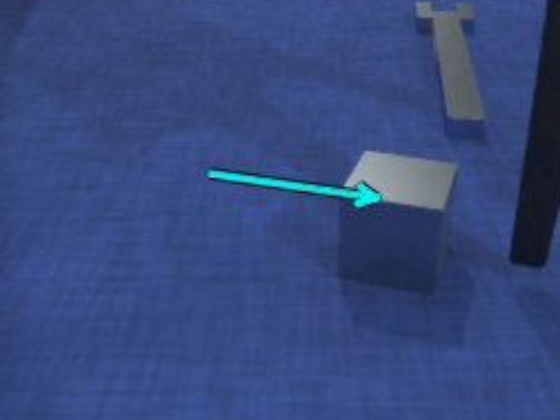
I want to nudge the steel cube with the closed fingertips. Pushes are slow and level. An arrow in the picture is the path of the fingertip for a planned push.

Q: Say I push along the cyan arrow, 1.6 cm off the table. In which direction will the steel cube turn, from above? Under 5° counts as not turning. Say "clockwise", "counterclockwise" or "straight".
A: clockwise
